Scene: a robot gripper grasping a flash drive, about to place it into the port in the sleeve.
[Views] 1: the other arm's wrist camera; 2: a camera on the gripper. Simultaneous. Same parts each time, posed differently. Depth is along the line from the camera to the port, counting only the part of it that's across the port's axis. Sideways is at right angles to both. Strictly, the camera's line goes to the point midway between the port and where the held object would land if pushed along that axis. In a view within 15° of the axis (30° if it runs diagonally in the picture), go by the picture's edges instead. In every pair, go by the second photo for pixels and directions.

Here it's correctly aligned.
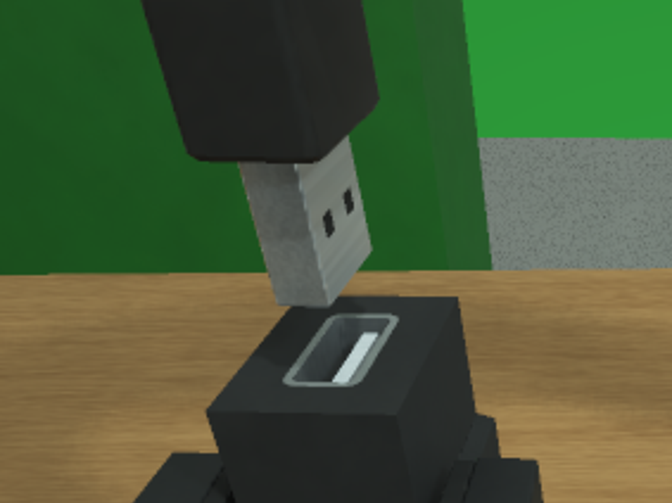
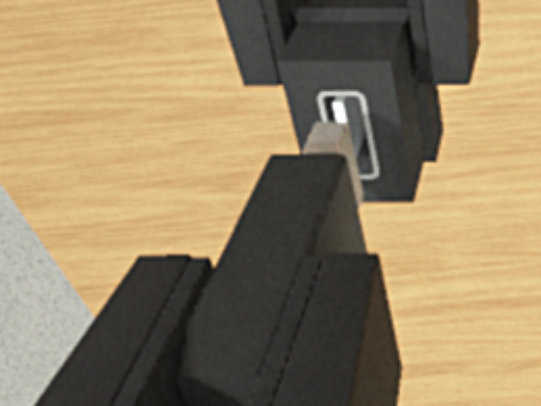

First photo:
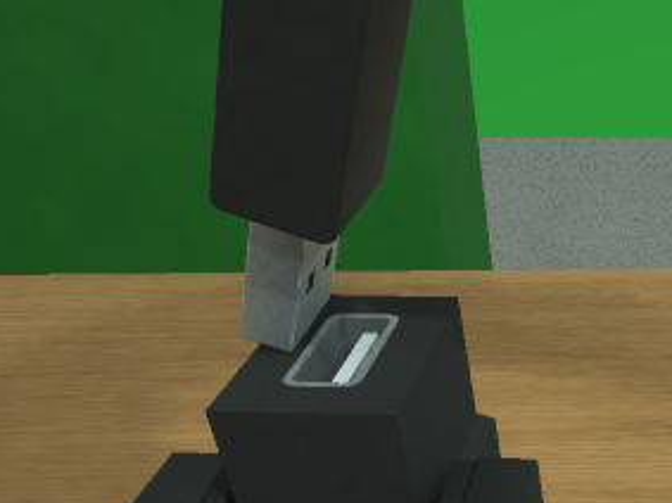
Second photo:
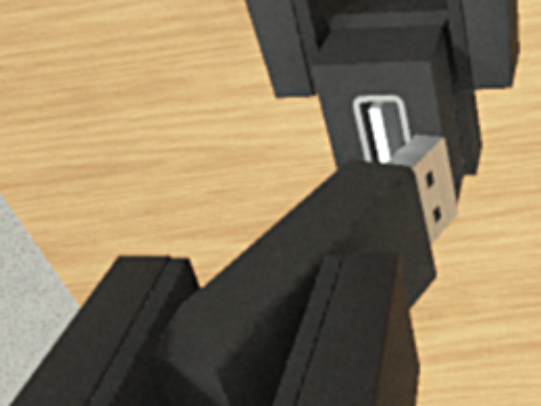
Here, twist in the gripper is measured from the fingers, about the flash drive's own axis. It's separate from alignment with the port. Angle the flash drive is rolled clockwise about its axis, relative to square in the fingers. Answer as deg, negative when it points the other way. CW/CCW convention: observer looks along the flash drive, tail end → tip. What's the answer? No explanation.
-3.9

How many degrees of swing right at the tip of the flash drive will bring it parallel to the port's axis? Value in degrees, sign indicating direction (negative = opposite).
-17.7

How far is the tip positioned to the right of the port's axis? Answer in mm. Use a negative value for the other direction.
+7.7

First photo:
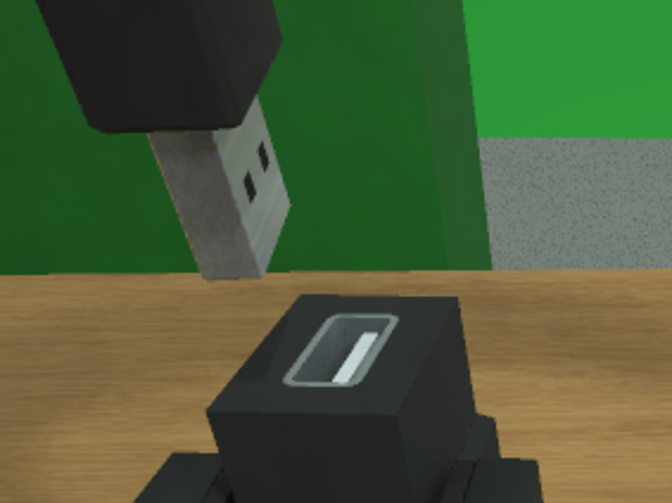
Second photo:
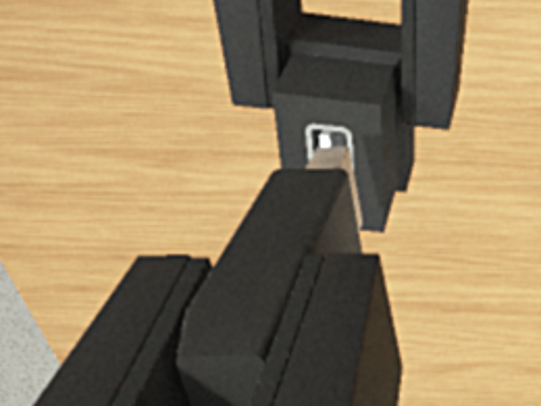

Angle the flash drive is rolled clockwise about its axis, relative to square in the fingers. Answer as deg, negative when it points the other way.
-0.1

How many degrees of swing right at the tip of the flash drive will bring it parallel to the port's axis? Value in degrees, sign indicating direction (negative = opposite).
-2.2

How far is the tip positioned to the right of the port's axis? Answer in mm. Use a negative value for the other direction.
+2.1

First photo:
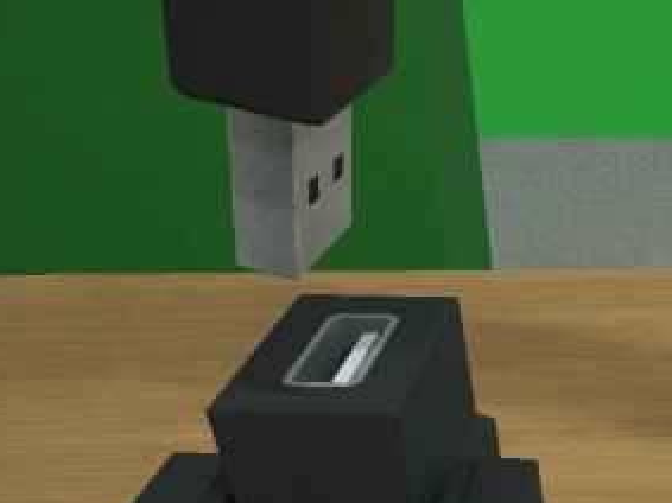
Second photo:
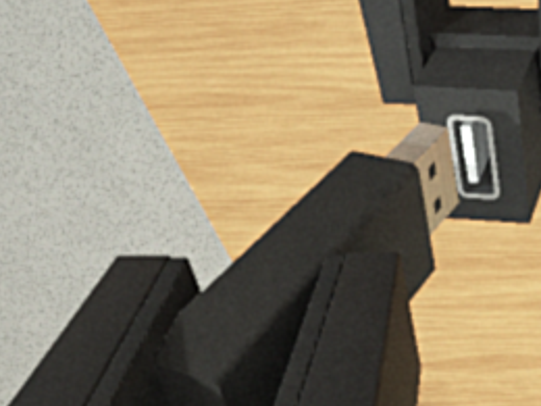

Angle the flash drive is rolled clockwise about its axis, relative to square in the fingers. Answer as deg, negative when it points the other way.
-0.3

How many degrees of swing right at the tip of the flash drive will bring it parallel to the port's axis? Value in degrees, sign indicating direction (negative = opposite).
-10.0

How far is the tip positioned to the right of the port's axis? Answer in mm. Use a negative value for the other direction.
-4.0
